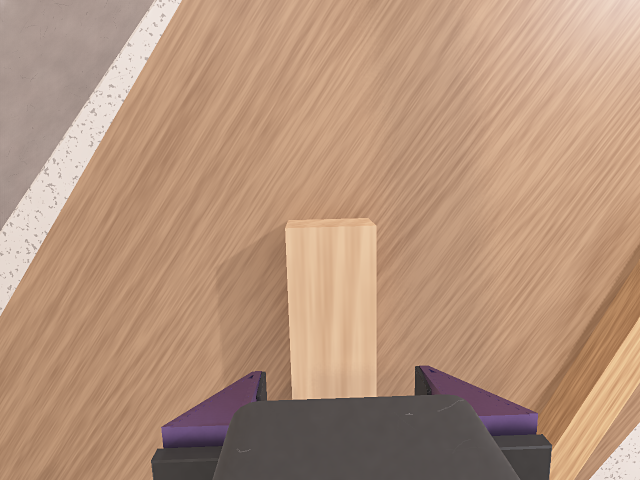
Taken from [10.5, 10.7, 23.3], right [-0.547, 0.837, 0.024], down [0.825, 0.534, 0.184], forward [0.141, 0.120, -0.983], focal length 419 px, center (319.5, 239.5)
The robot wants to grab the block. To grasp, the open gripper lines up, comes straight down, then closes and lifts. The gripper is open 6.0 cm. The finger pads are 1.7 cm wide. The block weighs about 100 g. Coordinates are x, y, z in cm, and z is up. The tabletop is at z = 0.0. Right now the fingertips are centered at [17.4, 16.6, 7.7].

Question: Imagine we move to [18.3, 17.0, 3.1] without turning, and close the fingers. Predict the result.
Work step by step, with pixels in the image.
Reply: Open fingertips: [273, 360] and [389, 356]
Their height above the table: 3.1 cm
Way in: clear.
Between the pads: nothing. They close 0.3 cm short of it.
Answer: The fingers miss it, and close on air.
